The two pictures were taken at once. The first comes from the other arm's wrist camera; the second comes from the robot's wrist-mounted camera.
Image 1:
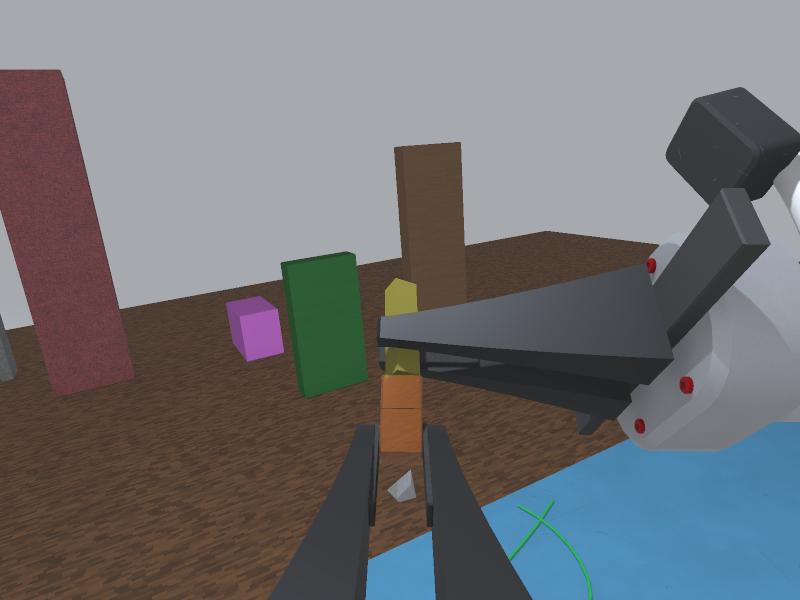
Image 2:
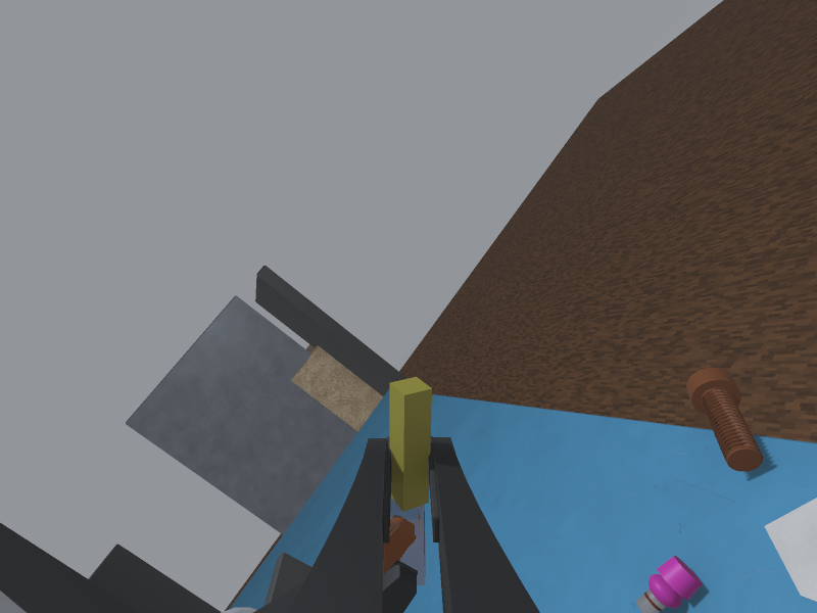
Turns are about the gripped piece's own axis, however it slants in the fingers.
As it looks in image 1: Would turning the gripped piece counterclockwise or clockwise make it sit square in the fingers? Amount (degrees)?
Counterclockwise, 29°
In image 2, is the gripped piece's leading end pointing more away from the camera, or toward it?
Away
